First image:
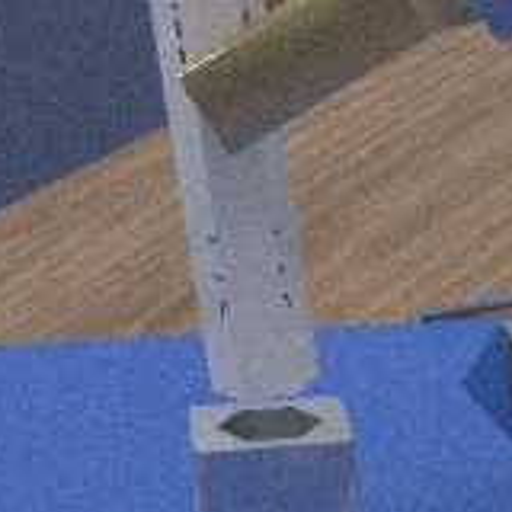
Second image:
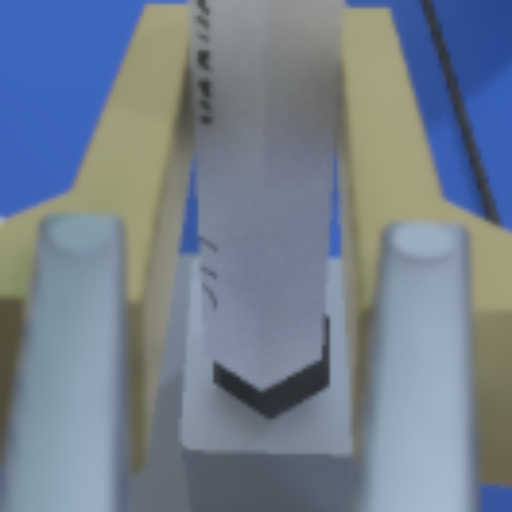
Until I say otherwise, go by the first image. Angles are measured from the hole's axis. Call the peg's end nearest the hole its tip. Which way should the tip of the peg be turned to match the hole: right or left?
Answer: Left

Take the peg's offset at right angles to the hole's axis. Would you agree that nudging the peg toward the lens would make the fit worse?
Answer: Yes
